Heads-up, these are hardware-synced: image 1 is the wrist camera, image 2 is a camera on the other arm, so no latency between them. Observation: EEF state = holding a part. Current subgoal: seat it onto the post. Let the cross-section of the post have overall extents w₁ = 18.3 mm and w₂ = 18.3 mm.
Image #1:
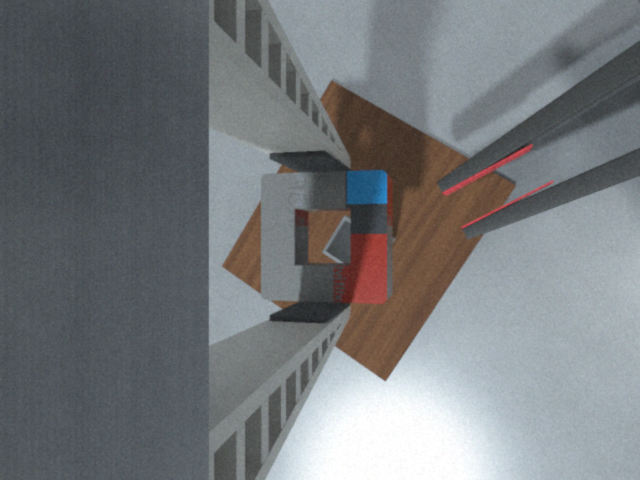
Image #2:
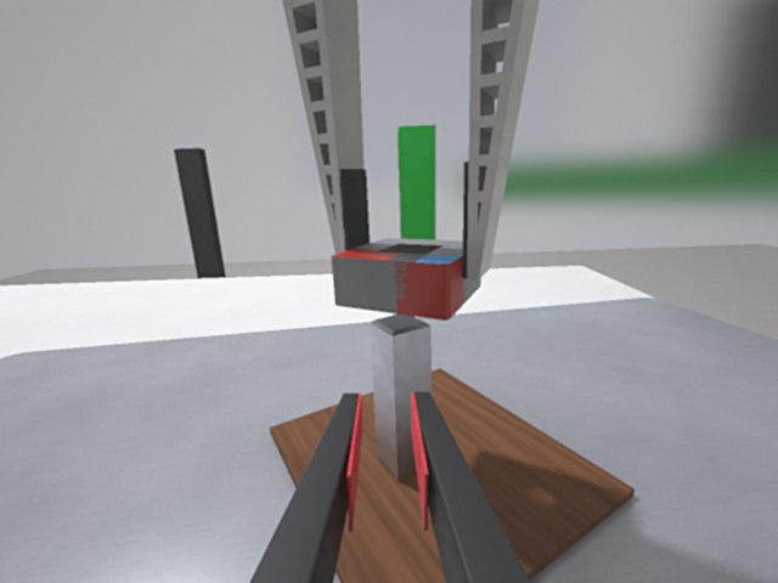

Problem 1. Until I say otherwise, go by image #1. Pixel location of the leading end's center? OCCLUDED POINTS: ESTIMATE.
[333, 237]
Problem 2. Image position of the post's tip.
[350, 245]
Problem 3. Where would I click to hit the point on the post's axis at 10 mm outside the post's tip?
[346, 246]
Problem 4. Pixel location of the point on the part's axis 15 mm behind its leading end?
[324, 237]
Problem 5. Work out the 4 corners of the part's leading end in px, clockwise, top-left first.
[278, 180], [392, 176], [392, 297], [278, 293]
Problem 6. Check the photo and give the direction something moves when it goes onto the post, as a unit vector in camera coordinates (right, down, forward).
[0.24, 0.00, 0.97]
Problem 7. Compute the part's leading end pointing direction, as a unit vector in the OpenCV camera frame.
[0.24, 0.00, 0.97]
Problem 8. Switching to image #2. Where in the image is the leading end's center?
[411, 295]
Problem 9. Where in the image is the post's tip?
[399, 320]
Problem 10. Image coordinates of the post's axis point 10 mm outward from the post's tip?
[398, 297]
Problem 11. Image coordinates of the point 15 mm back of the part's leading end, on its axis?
[411, 259]
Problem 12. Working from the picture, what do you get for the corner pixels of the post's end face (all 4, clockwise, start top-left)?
[374, 319], [405, 312], [425, 322], [393, 330]
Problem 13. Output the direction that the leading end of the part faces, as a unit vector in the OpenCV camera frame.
[0.04, 0.96, 0.28]
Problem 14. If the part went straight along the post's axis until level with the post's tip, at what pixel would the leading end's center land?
[412, 318]
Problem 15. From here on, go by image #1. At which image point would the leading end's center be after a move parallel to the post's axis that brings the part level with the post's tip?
[338, 237]
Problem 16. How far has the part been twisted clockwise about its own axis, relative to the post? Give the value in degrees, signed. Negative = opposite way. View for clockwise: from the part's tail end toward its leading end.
-32
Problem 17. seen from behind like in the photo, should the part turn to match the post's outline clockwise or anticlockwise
clockwise
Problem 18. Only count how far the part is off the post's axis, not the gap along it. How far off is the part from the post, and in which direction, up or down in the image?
4 mm up
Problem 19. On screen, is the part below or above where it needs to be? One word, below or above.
above
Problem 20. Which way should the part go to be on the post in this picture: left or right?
right
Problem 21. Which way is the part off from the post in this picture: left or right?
left
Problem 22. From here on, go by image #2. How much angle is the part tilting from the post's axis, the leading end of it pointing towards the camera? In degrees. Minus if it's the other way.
0
